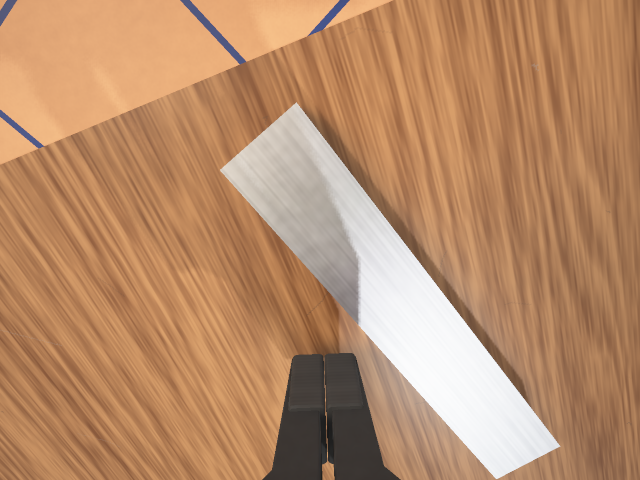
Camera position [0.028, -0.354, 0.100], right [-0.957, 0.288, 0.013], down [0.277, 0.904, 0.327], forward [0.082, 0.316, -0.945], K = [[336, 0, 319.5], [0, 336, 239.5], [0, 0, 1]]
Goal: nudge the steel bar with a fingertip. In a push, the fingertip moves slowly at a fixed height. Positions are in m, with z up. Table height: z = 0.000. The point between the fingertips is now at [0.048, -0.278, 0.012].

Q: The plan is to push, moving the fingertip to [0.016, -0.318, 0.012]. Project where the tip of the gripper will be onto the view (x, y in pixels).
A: [393, 243]

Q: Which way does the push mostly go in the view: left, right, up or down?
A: up

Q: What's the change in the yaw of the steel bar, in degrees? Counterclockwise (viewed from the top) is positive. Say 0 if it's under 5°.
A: -25

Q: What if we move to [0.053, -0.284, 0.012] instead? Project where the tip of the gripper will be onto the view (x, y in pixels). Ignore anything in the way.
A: [303, 369]

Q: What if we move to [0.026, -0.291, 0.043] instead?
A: [408, 414]
